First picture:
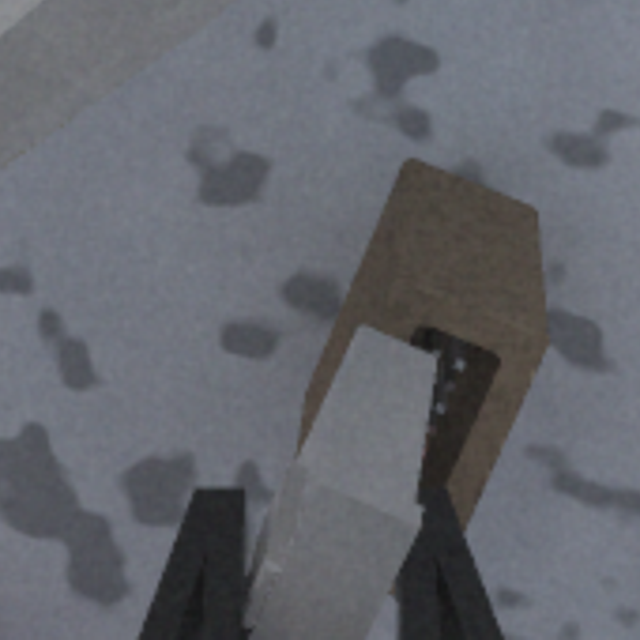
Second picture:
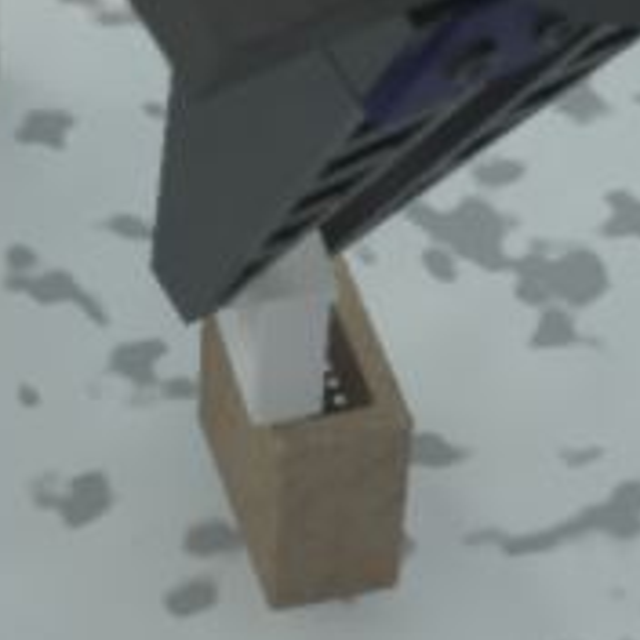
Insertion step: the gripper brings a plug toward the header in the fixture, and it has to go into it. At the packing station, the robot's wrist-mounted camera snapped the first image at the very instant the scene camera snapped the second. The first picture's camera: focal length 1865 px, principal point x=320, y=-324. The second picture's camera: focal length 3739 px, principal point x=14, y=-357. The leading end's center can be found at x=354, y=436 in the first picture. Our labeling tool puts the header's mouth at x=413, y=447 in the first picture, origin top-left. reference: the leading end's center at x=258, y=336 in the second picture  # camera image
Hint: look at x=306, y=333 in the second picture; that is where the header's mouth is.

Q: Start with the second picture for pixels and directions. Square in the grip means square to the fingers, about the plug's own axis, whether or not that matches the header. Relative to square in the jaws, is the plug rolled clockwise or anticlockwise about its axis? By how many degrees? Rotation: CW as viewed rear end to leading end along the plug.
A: 21° clockwise

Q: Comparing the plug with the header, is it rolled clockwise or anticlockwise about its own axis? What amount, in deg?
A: 1° clockwise

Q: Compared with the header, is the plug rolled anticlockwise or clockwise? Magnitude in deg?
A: 1° clockwise

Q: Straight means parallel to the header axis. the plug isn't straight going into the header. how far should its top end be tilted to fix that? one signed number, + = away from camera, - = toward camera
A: +7°

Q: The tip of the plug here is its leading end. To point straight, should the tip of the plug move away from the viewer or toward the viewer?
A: toward

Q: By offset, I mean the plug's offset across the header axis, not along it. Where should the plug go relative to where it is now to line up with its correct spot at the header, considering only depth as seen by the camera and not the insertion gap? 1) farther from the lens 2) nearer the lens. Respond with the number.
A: 1

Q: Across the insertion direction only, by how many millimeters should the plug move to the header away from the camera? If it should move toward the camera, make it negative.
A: +1.9 mm

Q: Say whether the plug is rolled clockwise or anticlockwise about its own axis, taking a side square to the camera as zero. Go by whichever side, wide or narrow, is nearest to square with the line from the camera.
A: anticlockwise
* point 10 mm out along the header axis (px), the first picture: x=409, y=525
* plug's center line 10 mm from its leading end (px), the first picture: x=335, y=524
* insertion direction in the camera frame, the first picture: [0.08, -0.15, 0.99]
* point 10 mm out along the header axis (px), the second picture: x=312, y=257
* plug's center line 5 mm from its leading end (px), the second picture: x=260, y=303
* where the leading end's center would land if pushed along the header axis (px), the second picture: x=258, y=345
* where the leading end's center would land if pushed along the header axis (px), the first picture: x=355, y=427
